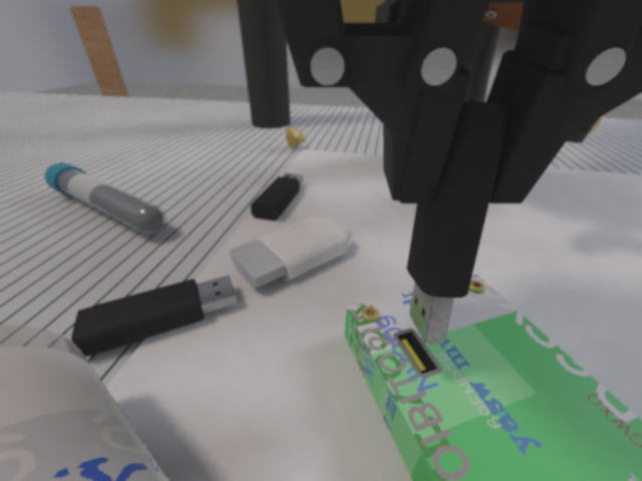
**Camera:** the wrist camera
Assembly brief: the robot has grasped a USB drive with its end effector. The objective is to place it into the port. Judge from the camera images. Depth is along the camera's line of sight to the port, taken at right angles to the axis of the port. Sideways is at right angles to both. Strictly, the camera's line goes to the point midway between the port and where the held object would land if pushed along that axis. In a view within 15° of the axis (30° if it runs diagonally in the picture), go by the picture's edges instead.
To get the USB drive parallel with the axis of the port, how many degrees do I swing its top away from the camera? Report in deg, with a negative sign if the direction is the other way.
-17.3
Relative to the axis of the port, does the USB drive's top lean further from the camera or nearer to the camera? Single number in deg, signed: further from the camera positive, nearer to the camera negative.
17.3
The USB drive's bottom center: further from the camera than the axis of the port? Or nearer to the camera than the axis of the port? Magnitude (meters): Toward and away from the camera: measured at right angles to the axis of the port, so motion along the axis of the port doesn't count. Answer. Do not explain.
Nearer, 0.0030 m
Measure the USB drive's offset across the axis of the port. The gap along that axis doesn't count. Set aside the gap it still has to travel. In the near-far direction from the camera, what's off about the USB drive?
It's too near the camera.
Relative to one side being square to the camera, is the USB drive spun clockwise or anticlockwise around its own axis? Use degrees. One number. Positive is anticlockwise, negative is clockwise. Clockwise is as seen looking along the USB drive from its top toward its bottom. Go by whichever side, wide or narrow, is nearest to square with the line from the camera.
24.1
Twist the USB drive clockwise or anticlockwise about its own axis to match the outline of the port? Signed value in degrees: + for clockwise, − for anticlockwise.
-18.1
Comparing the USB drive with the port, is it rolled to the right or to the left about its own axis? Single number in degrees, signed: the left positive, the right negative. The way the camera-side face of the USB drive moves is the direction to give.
18.1
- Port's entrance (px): (416, 351)
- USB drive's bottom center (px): (425, 328)
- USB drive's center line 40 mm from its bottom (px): (459, 152)
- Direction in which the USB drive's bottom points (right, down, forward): [-0.07, 0.95, 0.30]
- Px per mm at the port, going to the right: 4.1
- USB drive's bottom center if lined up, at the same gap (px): (425, 319)
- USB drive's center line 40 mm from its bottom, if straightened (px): (473, 165)
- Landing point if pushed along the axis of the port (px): (415, 360)
